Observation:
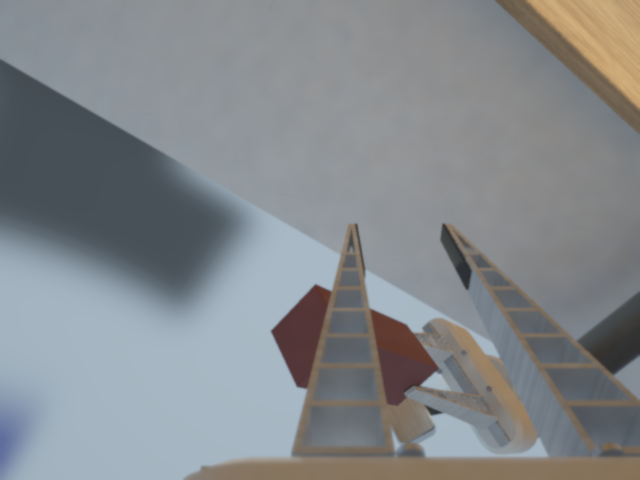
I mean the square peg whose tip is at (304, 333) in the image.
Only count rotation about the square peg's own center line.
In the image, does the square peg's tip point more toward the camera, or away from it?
toward
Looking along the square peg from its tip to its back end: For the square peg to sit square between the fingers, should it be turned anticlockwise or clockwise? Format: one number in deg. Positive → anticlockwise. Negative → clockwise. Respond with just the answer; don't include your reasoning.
-5
